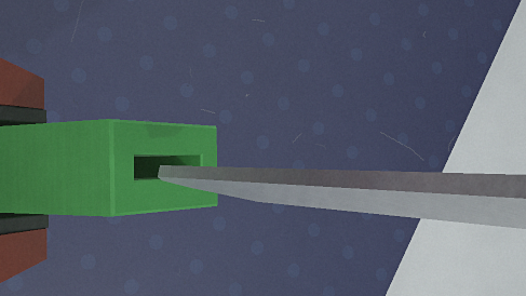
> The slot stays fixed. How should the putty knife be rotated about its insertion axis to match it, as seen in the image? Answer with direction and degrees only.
counterclockwise 14 degrees

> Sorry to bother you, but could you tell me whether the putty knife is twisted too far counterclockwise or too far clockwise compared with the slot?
Clockwise

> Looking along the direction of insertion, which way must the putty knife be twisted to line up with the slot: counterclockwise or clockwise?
counterclockwise

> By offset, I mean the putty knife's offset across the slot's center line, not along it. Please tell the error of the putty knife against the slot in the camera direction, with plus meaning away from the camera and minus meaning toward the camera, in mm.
-9.3 mm

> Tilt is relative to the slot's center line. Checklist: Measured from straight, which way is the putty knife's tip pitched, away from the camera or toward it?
The tip is pitched 27° away from the camera.

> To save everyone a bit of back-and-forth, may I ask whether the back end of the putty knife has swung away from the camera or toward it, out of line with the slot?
Toward

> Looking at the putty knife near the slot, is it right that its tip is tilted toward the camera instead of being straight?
No

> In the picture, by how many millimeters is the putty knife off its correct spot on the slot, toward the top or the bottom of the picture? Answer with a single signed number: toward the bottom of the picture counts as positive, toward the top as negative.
+2.0 mm

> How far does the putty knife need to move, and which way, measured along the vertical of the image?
2.0 mm toward the top
